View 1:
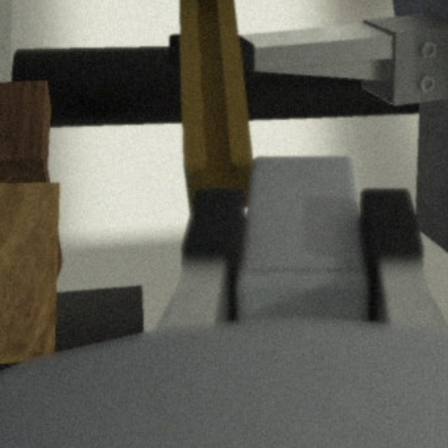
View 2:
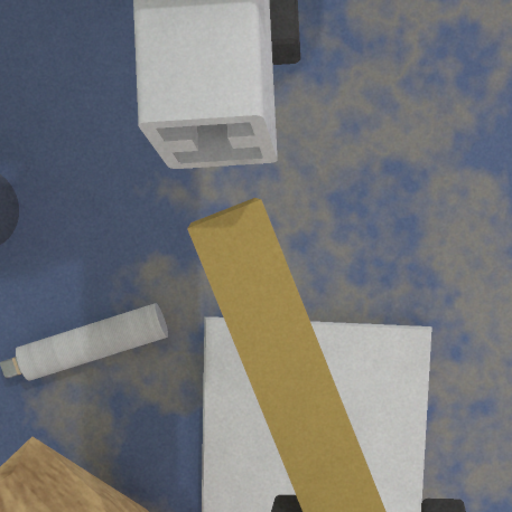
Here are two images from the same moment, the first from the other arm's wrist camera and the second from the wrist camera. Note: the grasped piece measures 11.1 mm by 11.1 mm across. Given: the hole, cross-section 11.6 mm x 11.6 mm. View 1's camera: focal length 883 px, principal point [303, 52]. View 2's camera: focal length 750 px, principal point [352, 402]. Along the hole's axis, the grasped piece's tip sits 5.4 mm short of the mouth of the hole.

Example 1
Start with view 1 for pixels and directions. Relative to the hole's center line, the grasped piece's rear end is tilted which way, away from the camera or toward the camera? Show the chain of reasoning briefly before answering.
Leading end at [221, 189]
50 mm back along its center line: [208, 16]
If it were straight, that would be at [241, 82]
The difference has a component of 67.6 px toward the camera
At about 4.51 px/mm, that's 67.6 / 4.51 = 15.0 mm
Its rear end leans asin(15.0 / 50) = 17° that way, so its leading end points away from the camera
Answer: Toward
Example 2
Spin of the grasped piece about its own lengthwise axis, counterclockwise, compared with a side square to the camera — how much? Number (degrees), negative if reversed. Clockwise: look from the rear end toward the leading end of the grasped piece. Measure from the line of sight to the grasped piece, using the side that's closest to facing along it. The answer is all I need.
-1
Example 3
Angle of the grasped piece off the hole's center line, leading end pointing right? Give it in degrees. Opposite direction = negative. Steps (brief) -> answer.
Leading end at [221, 189]
50 mm back along its center line: [208, 16]
If it were straight, that would be at [241, 82]
The difference has a component of 37.6 px left
At about 4.76 px/mm, that's 37.6 / 4.76 = 7.9 mm
Its rear end leans asin(7.9 / 50) = 9° that way, so its leading end points right
Answer: +9
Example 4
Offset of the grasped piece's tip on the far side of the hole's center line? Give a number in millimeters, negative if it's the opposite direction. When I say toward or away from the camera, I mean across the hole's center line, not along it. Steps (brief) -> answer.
View 1: leading end at [221, 189], hole at [302, 200]
View 2: leading end at [227, 216], hole at [212, 144]
Let g be the gap along the axis, d the offset away from view 1's camera, and s the offset to the right in view 1
s ≈ -13.0 mm
In view 1 it looks 1.8 mm out along the axis: 0.46 g - 0.88 d - 0.09 s = 1.8
In view 2 it looks 10.0 mm out along the axis: 0.92 g + 0.11 d - 0.37 s = 10.0
Solving: g = 5.4 mm, d = 2.1 mm
Answer: +2.1
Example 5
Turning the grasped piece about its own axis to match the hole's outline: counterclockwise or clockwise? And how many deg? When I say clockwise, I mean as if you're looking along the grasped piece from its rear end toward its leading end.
Counterclockwise, 2 degrees
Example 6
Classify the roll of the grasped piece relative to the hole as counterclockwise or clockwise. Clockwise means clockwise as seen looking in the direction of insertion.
Clockwise
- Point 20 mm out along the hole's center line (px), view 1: [302, 147]
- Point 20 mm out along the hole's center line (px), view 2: [219, 296]
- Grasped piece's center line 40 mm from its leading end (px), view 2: [328, 467]
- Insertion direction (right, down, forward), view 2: [-0.06, -1.00, 0.06]
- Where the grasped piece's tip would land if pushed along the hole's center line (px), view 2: [225, 180]
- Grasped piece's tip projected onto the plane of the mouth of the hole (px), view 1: [217, 205]
